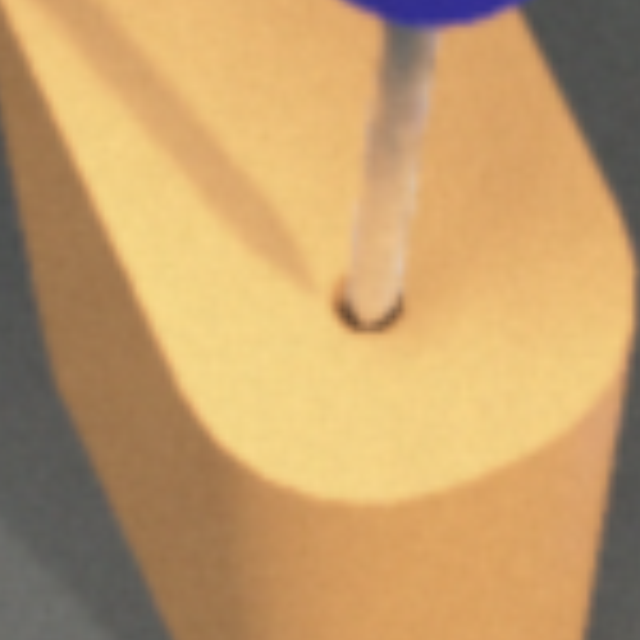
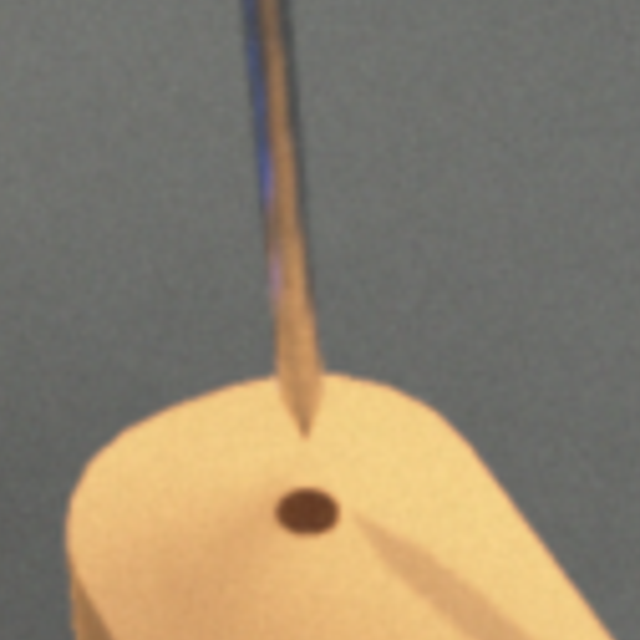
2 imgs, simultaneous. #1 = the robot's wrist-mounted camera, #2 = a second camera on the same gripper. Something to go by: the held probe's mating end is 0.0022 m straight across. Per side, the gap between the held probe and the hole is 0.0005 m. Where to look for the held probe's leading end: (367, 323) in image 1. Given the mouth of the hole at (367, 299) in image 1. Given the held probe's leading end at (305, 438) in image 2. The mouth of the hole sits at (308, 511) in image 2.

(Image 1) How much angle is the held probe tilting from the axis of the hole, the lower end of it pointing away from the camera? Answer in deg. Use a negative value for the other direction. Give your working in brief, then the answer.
If it were straight, the held probe would be seen about 23° from end-on
It's seen about 24° from end-on
Its rear end leans 24 - 23 = 1° away from the camera, so its lower end points towards the camera
Answer: -1

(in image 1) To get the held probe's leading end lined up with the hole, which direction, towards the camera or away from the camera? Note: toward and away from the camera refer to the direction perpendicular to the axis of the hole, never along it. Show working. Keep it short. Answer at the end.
Image 1: lower end at (367, 323), hole at (367, 299)
Image 2: lower end at (305, 438), hole at (308, 511)
Let g be the gap along the axis, d the offset away from image 1's camera, and s the offset to the right in image 1
s ≈ 0.0 mm
In image 1 it looks -1.0 mm out along the axis: 0.4 g + 0.92 d = -1.0
In image 2 it looks 3.6 mm out along the axis: 0.68 g - 0.74 d - 0.02 s = 3.6
Solving: g = 2.8 mm, d = -2.3 mm
Answer: Away

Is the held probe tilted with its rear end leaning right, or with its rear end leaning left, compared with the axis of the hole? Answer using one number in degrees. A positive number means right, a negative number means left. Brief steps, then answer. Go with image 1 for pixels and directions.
Lower end at (367, 323)
20 mm back along its center line: (397, 109)
If it were straight, that would be at (367, 114)
The difference has a component of 30.0 px right
At about 26.57 px/mm, that's 30.0 / 26.57 = 1.1 mm
Its rear end leans asin(1.1 / 20) = 3° that way, so its lower end points left
Answer: 3
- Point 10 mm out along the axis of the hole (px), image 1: (367, 202)
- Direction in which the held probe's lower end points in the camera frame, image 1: [-0.09, 0.28, 0.96]
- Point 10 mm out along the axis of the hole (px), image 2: (306, 364)
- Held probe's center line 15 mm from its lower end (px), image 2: (284, 209)
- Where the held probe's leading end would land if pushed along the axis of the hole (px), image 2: (306, 477)
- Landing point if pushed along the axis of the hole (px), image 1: (367, 348)

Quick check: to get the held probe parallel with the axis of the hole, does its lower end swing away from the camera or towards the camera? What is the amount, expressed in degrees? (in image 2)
1° towards
